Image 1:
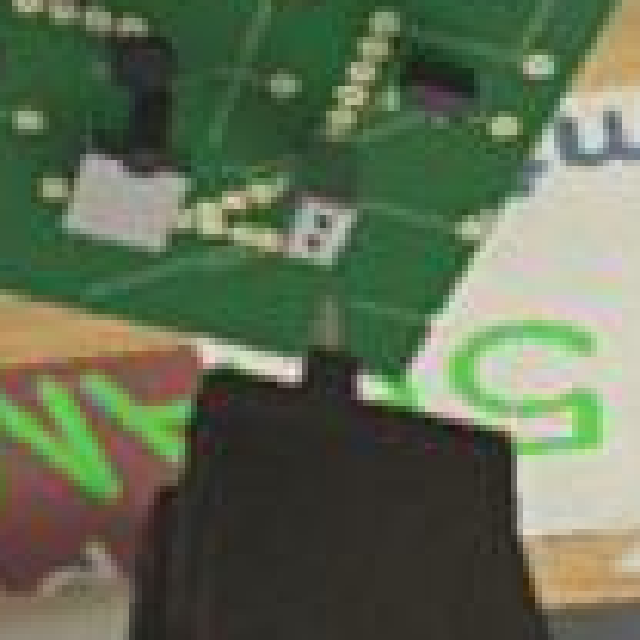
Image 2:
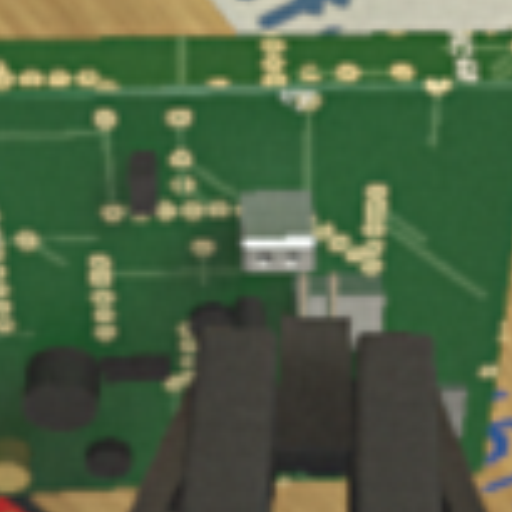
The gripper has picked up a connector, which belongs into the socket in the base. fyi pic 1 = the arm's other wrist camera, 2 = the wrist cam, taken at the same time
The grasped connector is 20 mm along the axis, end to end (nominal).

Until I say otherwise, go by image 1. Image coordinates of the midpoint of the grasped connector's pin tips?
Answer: (325, 313)
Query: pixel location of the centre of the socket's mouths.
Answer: (316, 233)
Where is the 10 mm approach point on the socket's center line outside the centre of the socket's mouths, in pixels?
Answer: (309, 342)
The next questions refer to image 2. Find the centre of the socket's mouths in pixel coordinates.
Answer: (279, 258)
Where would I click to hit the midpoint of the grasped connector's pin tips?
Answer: (317, 277)
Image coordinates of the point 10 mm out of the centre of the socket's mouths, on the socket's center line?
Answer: (283, 341)
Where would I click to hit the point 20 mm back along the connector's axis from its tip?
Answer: (311, 461)
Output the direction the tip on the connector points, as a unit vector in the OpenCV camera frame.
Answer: [0.00, -0.63, 0.78]
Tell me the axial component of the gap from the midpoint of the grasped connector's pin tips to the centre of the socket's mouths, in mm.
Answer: 4.4 mm
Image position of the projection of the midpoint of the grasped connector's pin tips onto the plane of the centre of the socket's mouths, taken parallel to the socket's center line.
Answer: (314, 242)
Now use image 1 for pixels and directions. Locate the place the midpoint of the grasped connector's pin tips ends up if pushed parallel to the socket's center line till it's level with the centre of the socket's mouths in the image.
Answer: (328, 267)
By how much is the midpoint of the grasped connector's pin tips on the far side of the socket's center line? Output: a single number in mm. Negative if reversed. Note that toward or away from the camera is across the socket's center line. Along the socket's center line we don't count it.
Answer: +3.7
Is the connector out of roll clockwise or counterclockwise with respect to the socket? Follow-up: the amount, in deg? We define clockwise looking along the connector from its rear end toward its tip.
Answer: Can't tell exactly from this view: probably between 18° clockwise and 13° counterclockwise. I'd look again from closer, or from another side.
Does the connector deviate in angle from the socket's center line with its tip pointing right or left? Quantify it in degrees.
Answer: left, 1°
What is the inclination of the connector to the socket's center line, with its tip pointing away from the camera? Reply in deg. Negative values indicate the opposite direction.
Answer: +5
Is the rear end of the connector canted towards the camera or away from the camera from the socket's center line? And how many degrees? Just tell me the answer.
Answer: towards, 5°
